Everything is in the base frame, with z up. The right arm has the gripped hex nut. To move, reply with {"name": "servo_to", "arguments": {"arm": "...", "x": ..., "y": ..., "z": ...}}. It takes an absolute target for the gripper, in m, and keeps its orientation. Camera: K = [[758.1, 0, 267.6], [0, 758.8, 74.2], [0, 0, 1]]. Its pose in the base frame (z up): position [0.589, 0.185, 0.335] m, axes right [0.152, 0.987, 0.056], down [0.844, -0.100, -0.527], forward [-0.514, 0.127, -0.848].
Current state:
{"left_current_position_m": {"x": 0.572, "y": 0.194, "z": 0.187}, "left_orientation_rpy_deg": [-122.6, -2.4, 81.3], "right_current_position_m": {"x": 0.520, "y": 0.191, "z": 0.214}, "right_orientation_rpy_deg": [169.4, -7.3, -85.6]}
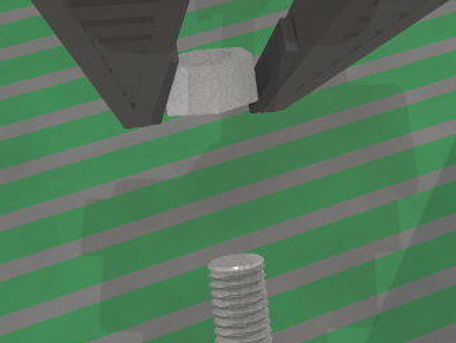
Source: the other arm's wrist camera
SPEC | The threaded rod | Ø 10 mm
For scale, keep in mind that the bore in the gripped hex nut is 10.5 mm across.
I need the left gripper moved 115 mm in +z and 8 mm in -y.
{"name": "servo_to", "arguments": {"arm": "left", "x": 0.572, "y": 0.186, "z": 0.302}}
